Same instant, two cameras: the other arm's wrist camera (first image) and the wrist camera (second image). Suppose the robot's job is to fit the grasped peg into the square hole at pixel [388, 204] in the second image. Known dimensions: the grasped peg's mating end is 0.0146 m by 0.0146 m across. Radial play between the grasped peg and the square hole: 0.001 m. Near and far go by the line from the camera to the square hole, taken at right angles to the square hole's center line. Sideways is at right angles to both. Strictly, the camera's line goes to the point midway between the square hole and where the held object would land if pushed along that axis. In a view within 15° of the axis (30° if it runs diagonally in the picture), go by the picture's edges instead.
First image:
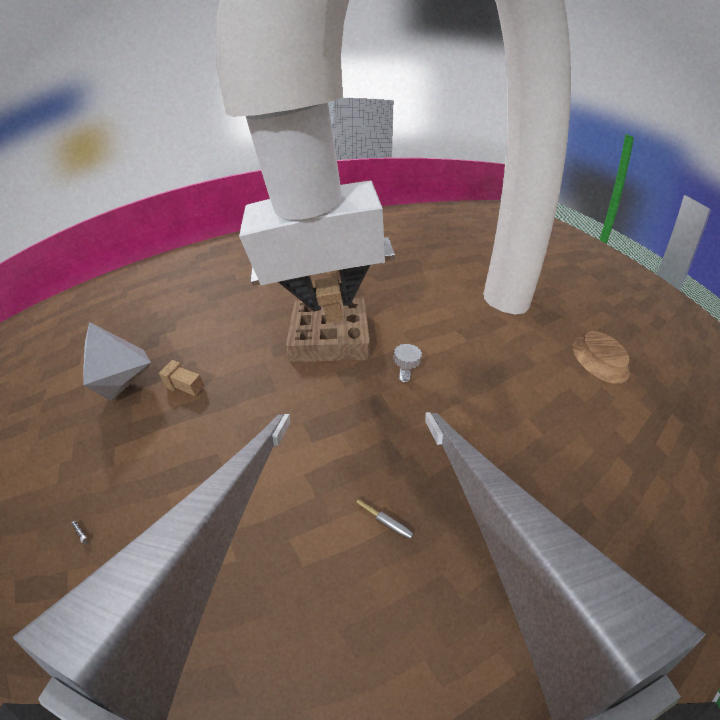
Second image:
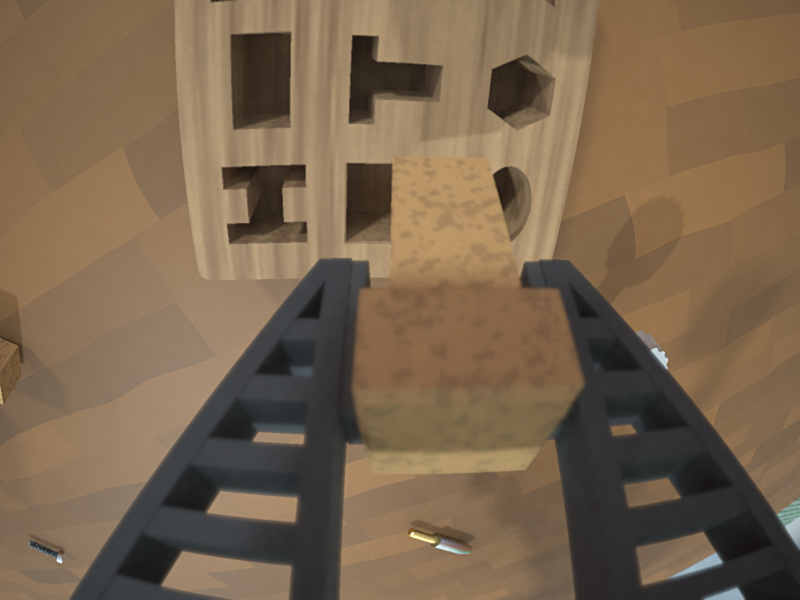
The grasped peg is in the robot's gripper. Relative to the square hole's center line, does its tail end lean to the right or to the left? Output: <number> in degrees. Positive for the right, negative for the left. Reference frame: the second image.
-13
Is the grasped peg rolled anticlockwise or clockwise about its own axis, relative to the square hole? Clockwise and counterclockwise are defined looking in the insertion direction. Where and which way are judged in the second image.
anticlockwise
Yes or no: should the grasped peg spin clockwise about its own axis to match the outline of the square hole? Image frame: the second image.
yes
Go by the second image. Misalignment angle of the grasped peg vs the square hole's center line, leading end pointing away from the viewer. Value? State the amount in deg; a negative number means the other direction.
-12
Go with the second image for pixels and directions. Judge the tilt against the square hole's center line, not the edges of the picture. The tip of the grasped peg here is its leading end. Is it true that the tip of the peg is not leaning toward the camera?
No
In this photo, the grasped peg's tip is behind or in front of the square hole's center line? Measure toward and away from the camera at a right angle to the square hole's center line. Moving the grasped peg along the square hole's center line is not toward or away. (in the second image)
in front
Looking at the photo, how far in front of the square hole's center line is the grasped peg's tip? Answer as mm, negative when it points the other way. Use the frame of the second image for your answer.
4.2
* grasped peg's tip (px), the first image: (334, 316)
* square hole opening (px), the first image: (328, 333)
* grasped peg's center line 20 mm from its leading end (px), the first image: (331, 302)
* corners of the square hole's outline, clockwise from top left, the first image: (320, 328), (337, 328), (337, 338), (319, 339)
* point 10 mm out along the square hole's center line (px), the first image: (328, 325)
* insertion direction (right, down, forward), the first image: [-0.01, 0.74, 0.67]
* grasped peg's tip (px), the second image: (438, 194)
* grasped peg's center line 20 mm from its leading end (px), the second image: (447, 284)
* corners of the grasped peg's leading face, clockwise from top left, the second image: (392, 156), (487, 157), (477, 229), (393, 228)
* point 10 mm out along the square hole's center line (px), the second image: (394, 224)
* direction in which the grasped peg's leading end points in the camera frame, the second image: [0.00, -0.76, 0.65]
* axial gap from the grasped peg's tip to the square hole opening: 15.1 mm
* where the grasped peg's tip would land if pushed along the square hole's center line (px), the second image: (421, 168)
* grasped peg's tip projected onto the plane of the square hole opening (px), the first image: (335, 328)
